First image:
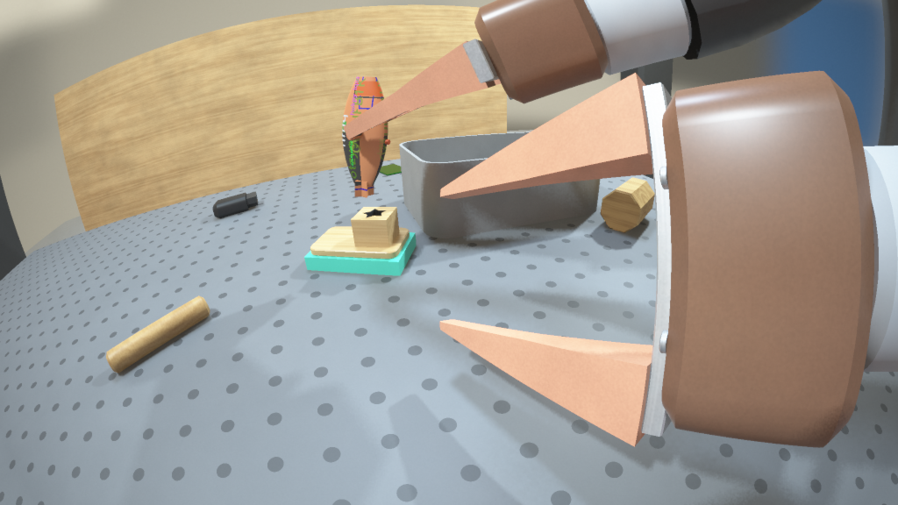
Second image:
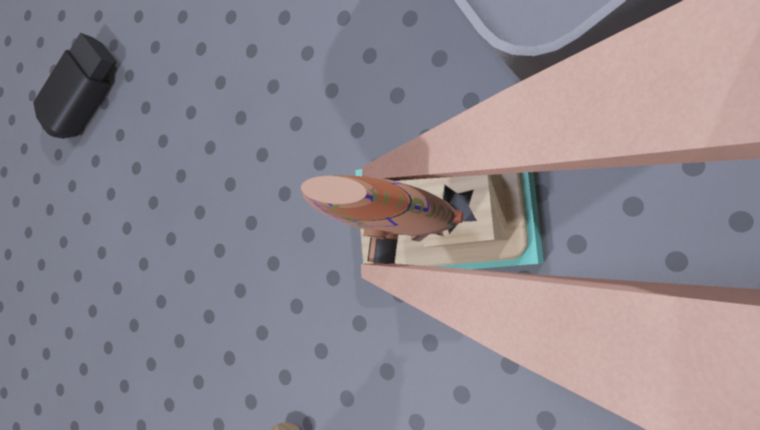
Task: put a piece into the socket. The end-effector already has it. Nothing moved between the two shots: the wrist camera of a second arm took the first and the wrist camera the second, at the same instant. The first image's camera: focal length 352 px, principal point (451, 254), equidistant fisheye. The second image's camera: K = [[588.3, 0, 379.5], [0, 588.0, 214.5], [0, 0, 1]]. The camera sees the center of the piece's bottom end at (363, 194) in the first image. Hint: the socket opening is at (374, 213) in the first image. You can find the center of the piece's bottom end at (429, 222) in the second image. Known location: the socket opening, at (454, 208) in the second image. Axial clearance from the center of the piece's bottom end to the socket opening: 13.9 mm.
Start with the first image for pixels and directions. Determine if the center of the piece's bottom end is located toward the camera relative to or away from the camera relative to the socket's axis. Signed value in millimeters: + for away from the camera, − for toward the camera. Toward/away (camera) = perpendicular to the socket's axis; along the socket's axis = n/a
-2.8
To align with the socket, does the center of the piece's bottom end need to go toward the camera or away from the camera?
away
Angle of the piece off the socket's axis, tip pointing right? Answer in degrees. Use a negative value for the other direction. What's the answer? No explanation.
-7
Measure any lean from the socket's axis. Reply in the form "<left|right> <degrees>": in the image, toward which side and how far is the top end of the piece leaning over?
right 7
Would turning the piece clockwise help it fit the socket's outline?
No.
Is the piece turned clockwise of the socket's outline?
Yes.
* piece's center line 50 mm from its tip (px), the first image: (364, 113)
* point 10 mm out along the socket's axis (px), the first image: (372, 198)
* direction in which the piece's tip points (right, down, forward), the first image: [-0.09, 0.88, 0.46]
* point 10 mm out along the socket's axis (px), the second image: (443, 205)
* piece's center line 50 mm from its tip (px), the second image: (372, 203)
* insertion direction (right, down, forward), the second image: [0.44, 0.05, 0.90]
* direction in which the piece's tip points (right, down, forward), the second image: [0.33, 0.10, 0.94]
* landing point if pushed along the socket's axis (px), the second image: (444, 223)
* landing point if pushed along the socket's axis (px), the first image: (366, 215)
